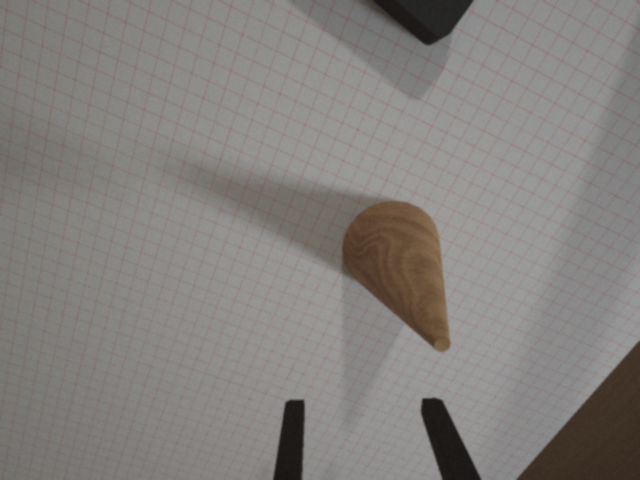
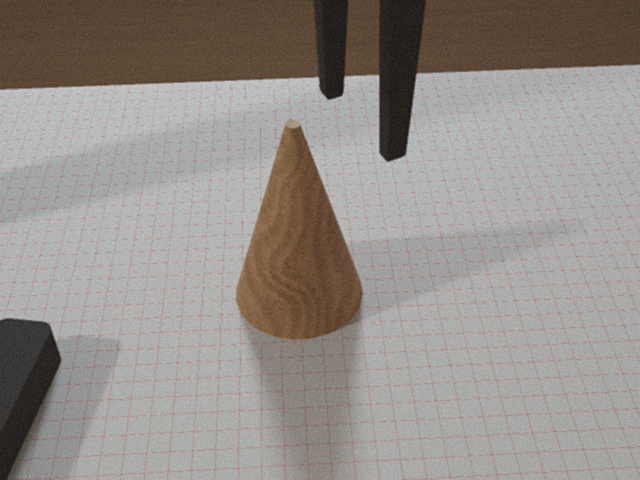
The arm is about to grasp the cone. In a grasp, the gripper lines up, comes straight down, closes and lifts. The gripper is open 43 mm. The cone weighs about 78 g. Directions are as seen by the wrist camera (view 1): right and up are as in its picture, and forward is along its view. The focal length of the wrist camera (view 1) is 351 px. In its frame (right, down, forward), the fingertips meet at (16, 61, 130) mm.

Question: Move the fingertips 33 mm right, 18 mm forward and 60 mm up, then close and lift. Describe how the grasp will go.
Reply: The fingers miss it, and close on air.

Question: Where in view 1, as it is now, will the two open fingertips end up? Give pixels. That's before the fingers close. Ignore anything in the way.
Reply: (386, 244) and (488, 243)

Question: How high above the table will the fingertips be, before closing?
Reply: 82 mm
